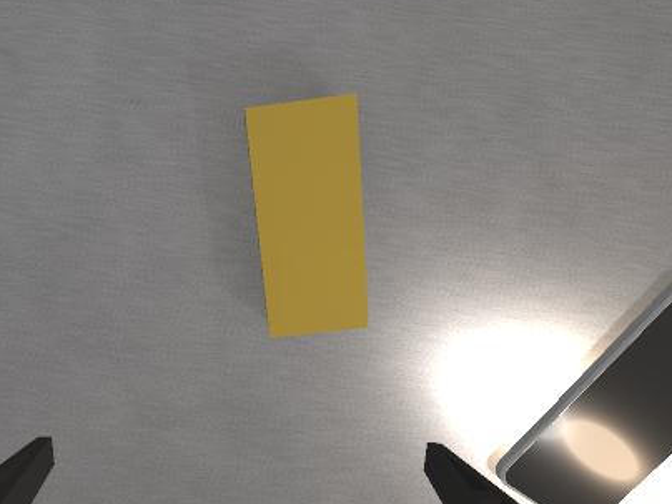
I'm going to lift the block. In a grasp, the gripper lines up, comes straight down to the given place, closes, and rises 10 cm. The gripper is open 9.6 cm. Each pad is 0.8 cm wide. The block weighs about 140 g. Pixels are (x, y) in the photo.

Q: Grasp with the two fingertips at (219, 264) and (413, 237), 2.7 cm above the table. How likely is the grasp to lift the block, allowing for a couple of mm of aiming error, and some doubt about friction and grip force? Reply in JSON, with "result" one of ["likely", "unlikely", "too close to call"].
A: {"result": "too close to call"}
